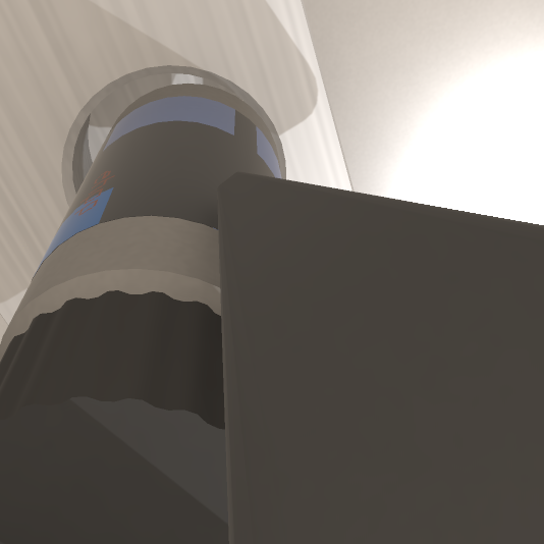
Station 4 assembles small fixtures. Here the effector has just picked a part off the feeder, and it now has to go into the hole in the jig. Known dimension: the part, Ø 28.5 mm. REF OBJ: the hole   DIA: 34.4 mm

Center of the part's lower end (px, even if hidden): [191, 169]
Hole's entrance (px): [173, 182]
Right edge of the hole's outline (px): [275, 190]
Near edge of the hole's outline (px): [180, 76]
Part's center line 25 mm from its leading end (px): [177, 244]
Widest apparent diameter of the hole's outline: 206 px
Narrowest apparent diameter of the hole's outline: 193 px
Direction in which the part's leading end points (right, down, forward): [0.07, -0.57, 0.82]

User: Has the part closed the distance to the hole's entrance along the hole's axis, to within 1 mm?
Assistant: Yes
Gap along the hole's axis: 1 mm
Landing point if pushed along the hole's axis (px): [191, 167]

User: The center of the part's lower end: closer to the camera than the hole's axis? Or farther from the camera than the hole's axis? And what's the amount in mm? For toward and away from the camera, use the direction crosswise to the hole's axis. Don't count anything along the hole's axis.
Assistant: 3 mm closer

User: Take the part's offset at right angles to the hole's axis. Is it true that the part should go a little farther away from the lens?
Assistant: Yes

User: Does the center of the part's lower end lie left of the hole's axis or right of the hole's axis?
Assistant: Right

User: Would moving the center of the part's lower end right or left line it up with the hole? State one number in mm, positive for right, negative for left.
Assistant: -3

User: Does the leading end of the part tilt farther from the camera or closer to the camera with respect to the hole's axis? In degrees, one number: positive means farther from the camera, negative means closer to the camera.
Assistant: -1
